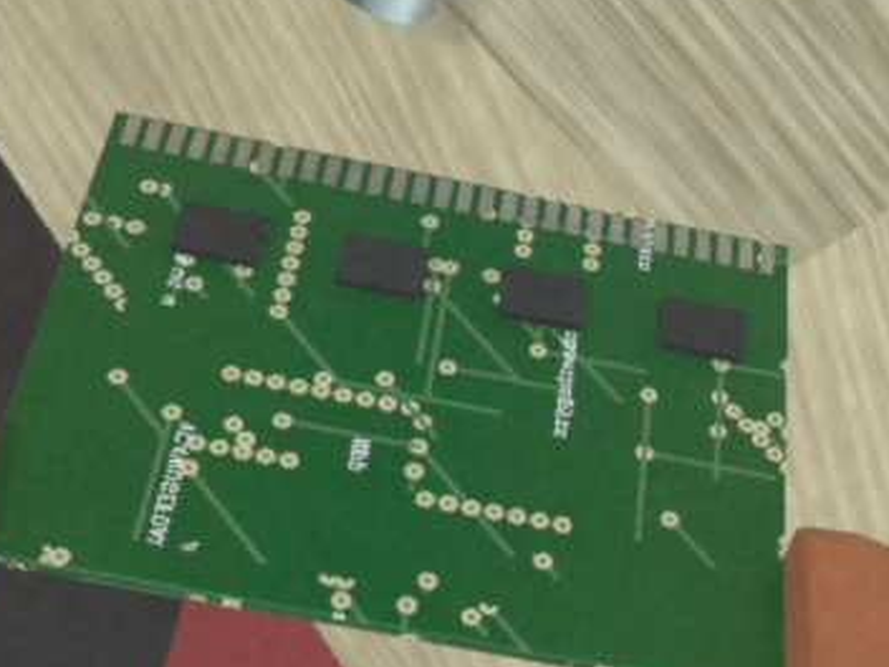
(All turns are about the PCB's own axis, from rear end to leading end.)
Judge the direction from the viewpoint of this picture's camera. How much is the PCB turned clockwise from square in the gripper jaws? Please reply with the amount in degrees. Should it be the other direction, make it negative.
2
